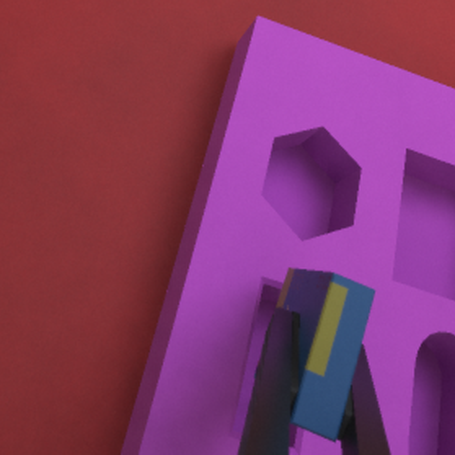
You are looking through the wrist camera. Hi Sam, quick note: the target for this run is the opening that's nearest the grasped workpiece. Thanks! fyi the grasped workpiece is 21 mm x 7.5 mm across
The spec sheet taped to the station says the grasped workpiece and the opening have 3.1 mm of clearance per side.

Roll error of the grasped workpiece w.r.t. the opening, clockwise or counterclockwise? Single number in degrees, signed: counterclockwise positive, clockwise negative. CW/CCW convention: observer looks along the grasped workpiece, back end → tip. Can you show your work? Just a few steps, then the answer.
Across its tip, its midline runs from [270, 383] to [304, 274]
Matched to the opening, that would run from [274, 385] to [299, 272]
So it's rolled about 5° clockwise
Answer: -5
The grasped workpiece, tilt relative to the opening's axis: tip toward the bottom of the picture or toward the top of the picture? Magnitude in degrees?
7° up
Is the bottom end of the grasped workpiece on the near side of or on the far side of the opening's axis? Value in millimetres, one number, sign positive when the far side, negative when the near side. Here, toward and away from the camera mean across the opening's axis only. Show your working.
Tip at [287, 327], opening at [279, 361]
Gap along the axis ≈ 7.1 mm
Pushed straight in, it lands at [277, 329]
Its miss has a component of 1.5 px to the far side
Scale that way ≈ 4.36 px/mm
Offset = 1.5 / 4.36 = 0.3 mm
Answer: 0.3
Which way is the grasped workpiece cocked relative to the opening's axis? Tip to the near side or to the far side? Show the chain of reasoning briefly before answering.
Tip at [287, 327]
30 mm back along its center line: [313, 341]
If it were straight, that would be at [342, 313]
The difference has a component of 31.3 px to the near side
At about 5.15 px/mm, that's 31.3 / 5.15 = 6.1 mm
Its back end leans asin(6.1 / 30) = 12° that way, so its tip points to the far side
Answer: Far side
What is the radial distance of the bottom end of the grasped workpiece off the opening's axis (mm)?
5.8
